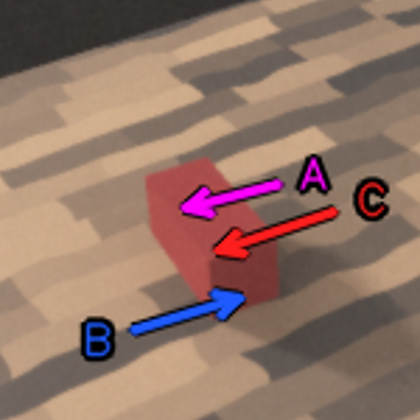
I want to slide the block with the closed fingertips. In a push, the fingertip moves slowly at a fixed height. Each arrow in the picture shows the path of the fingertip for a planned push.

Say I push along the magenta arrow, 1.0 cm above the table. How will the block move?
It slides, and turns counterclockwise by about 40° (seen from above).
